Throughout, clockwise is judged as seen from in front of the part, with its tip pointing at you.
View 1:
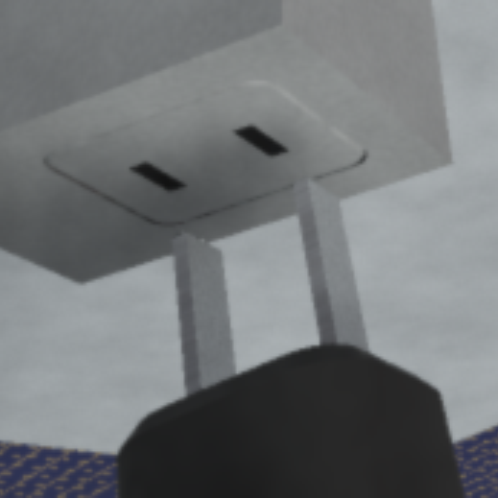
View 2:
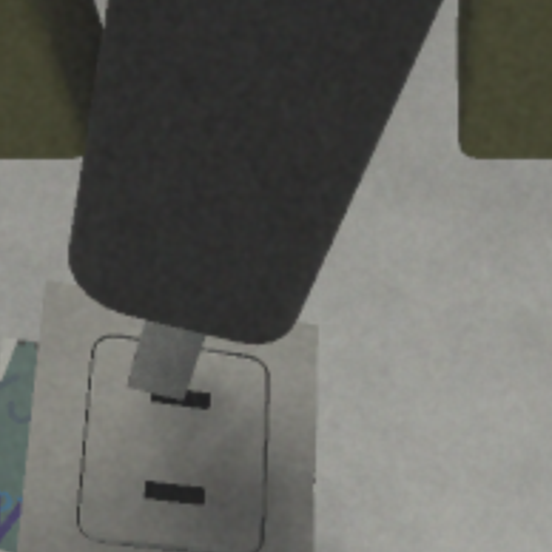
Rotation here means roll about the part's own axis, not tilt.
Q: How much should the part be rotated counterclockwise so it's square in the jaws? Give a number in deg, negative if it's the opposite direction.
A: -1
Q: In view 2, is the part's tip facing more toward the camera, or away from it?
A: Away
